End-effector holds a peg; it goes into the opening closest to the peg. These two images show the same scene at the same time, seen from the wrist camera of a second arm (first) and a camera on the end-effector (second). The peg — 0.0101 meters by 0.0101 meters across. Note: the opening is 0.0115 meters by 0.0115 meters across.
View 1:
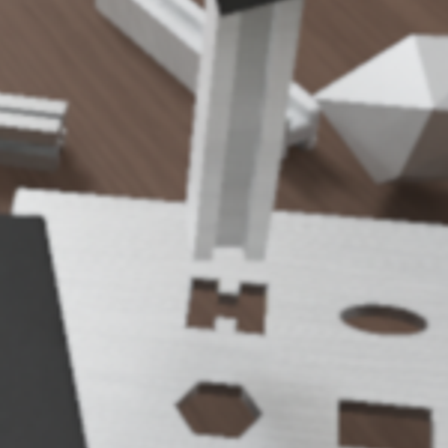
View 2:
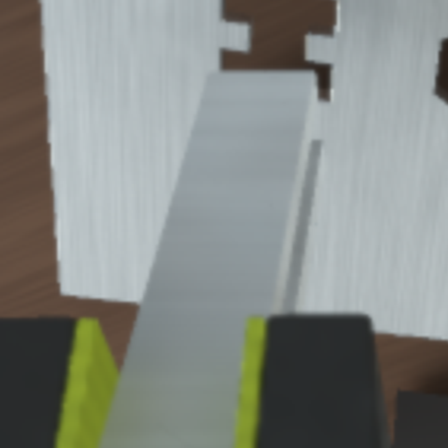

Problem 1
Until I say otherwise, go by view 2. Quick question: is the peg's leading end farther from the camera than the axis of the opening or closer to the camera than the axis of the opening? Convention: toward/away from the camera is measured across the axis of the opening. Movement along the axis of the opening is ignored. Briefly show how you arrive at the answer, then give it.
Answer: View 2: tip at (269, 116), opening at (277, 44)
View 1: tip at (224, 241), opening at (227, 305)
Let g be the gap along the axis, d the offset away from view 2's camera, and s the offset to the right in view 2
s ≈ 0.7 mm
In view 2 it looks 6.8 mm out along the axis: 0.45 g + 0.89 d = 6.8
In view 1 it looks 8.8 mm out along the axis: 0.75 g + 0.09 d - 0.65 s = 8.8
Solving: g = 12.2 mm, d = 1.5 mm
Final answer: Farther
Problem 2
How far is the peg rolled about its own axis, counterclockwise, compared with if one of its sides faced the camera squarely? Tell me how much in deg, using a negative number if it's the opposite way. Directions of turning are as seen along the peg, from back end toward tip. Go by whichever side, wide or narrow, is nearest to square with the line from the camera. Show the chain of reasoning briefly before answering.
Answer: Across its tip, its midline runs from (224, 117) to (314, 116)
Square to the camera, that would run from (224, 104) to (313, 128)
So it's rolled about 18° counterclockwise
Final answer: 18
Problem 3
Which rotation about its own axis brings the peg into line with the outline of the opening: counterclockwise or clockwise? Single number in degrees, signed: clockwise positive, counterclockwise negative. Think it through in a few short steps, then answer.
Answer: Across its tip, its midline runs from (224, 117) to (314, 116)
Matched to the opening, that would run from (223, 110) to (314, 123)
So it's rolled about 10° counterclockwise
Final answer: 10
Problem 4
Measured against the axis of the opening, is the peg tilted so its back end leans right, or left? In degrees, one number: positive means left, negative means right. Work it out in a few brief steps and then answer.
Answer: Tip at (269, 116)
30 mm back along its center line: (230, 293)
If it were straight, that would be at (230, 293)
The difference has a component of 0.0 px left
At about 12.4 px/mm, that's 0.0 / 12.4 = 0.0 mm
Its back end leans asin(0.0 / 30) = 0° that way
Final answer: 0
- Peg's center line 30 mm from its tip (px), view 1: (246, 57)
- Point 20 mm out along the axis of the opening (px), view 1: (241, 196)
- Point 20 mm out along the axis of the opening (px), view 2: (255, 141)
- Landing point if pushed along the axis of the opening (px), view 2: (281, 59)
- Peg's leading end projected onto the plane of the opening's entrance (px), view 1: (216, 306)
